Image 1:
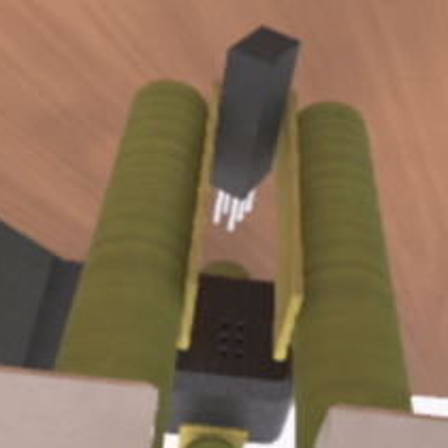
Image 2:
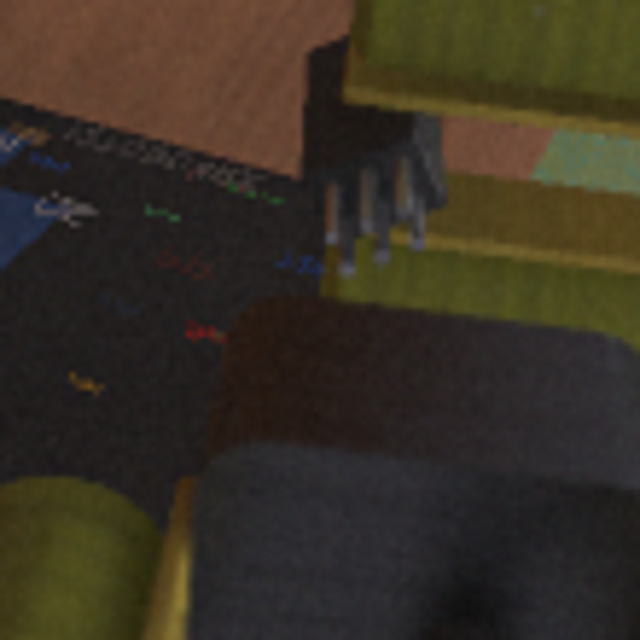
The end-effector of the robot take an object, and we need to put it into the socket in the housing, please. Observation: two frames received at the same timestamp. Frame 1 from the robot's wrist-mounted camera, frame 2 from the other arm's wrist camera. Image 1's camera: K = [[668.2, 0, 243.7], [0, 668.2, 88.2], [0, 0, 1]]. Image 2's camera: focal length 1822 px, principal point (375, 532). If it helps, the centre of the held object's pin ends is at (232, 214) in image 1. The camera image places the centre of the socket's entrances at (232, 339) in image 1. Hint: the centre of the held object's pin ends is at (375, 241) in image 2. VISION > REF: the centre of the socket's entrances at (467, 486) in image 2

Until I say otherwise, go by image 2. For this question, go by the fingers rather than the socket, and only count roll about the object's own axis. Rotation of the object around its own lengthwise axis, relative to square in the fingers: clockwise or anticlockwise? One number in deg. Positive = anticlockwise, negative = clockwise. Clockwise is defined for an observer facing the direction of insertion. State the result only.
-29
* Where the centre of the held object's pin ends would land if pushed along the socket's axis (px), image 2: (357, 427)
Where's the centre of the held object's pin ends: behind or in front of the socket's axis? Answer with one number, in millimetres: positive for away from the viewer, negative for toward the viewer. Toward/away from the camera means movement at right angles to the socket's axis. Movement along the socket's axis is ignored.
-3.7
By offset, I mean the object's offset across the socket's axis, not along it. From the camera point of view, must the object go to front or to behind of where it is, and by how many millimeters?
To behind, 3.7 mm
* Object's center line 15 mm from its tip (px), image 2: (373, 145)
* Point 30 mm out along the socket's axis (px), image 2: (469, 239)
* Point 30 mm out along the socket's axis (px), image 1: (258, 214)
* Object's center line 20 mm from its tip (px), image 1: (252, 108)
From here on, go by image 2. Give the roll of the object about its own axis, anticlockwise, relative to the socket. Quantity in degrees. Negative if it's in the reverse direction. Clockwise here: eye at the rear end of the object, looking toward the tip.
-29
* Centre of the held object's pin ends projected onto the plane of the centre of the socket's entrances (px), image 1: (216, 302)
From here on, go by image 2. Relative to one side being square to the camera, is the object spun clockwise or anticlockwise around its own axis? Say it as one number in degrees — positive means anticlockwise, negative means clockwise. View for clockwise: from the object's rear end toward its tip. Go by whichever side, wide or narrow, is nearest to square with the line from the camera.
-21
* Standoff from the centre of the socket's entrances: 22.1 mm
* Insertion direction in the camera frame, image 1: [-0.13, 0.80, 0.59]
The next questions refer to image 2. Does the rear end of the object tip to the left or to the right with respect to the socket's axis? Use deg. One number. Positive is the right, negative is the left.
-3
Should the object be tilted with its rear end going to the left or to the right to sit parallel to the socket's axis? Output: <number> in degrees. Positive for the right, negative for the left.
+3
